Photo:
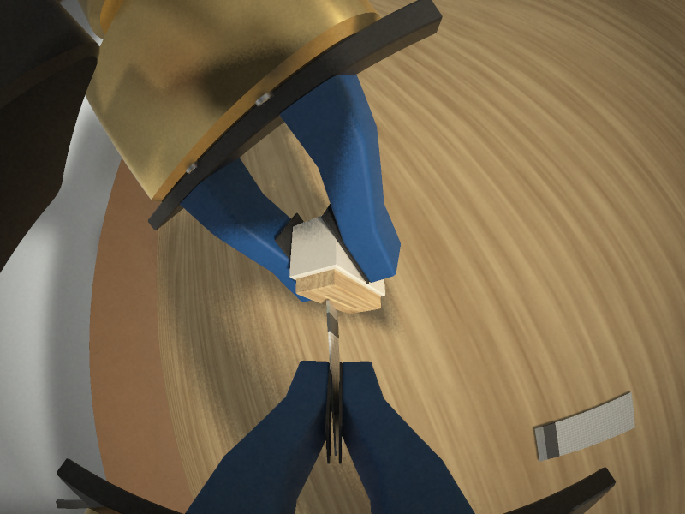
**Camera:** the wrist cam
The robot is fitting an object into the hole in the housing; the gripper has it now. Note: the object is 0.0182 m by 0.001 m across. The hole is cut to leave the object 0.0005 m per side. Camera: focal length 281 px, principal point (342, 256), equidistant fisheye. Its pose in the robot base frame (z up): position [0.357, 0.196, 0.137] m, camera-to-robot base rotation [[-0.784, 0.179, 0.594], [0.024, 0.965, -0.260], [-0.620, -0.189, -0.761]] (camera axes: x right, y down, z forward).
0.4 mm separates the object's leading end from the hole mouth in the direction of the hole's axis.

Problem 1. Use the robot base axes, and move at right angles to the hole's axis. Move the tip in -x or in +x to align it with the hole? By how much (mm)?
-x, 5.3 mm
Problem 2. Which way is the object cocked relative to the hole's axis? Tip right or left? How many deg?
left, 2°
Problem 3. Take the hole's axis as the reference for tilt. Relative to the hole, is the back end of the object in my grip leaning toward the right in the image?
Yes
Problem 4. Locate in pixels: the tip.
(332, 306)
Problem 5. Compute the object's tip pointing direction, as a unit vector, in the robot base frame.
[0.12, -0.99, -0.11]
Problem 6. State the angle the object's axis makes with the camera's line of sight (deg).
76°
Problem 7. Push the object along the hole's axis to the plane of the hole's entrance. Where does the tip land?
(332, 305)
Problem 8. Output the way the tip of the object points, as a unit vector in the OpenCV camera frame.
[-0.05, -0.91, 0.41]
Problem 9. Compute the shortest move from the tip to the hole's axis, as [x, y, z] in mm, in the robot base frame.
[-5.3, -0.7, 1.1]
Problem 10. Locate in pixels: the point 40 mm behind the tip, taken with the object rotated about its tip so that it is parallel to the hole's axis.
(333, 423)
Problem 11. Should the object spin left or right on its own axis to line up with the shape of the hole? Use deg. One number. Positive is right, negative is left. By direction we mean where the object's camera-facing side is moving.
-24
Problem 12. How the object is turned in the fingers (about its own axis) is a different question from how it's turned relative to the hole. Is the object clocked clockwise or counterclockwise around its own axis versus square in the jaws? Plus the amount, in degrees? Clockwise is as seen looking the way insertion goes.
counterclockwise, 8°
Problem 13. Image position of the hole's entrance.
(342, 302)
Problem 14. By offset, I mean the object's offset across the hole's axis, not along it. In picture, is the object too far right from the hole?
No
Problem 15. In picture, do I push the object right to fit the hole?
Yes
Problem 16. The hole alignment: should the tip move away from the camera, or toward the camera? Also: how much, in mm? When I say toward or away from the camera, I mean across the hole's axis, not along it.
toward, 4.3 mm
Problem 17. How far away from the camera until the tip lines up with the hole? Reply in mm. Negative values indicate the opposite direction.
-4.3
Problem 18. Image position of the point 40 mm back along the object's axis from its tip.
(338, 423)
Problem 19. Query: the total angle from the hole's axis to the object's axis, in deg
2°
